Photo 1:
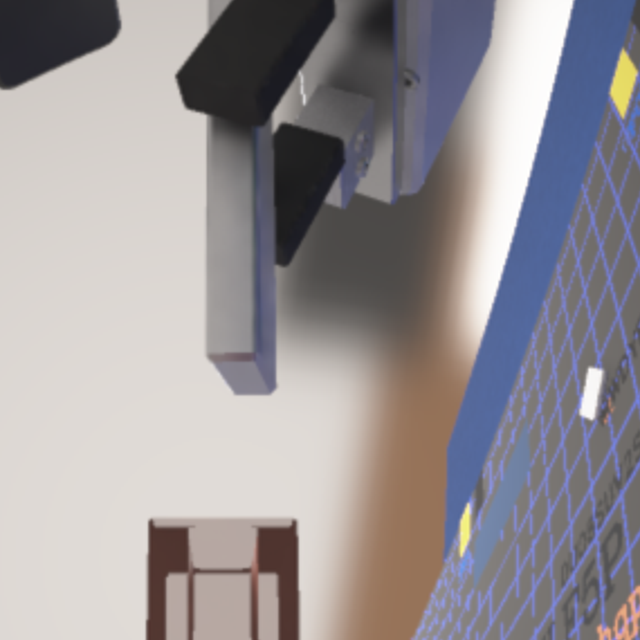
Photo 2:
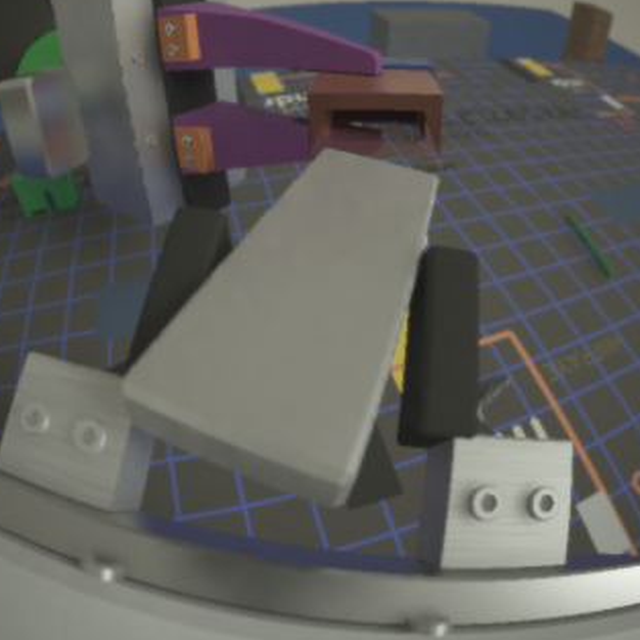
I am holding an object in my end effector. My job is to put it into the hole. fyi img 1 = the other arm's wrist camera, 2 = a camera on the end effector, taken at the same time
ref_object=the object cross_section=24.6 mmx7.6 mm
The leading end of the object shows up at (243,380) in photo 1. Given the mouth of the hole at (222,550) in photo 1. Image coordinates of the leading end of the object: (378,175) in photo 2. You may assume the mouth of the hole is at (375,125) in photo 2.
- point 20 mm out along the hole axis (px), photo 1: (222,413)
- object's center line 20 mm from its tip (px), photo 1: (243,252)
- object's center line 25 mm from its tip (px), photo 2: (346,234)
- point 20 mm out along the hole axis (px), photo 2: (375,152)
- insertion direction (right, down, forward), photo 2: [0.15, -0.56, 0.81]
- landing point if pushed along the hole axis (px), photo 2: (377,137)
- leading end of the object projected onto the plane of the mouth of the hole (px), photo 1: (245,550)
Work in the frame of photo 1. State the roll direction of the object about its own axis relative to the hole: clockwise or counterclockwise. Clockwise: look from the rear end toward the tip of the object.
clockwise
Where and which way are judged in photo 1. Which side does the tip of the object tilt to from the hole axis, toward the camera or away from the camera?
away
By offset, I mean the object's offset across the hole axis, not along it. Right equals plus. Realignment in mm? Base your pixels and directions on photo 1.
-3.1 mm
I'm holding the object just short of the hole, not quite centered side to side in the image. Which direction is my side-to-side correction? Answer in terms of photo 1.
Leftward.
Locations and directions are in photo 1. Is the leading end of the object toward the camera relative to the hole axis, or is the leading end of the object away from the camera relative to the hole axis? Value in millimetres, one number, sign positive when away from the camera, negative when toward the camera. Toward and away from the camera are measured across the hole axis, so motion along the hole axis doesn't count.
0.6
